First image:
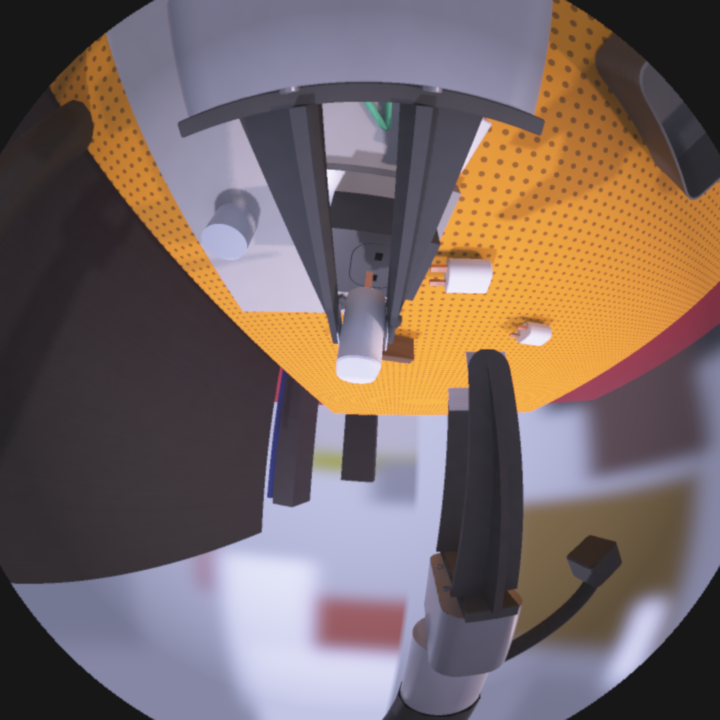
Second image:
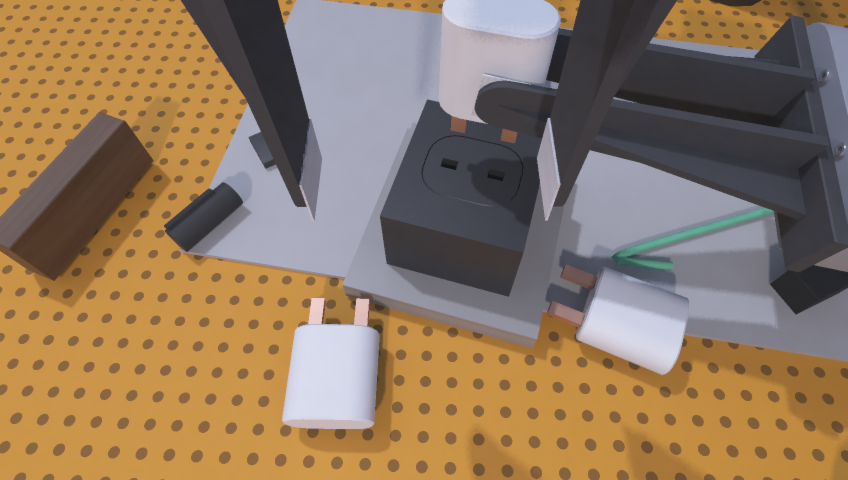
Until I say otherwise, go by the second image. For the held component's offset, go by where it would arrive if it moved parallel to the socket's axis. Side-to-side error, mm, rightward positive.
2.7 mm
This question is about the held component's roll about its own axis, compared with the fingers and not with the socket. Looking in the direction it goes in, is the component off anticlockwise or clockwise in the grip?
clockwise
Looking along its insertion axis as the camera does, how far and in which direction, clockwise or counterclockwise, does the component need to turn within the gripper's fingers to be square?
It needs to turn 6° counterclockwise in the fingers.
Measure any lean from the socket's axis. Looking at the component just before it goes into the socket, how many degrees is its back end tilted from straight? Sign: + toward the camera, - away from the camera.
-3°
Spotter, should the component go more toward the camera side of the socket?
Yes
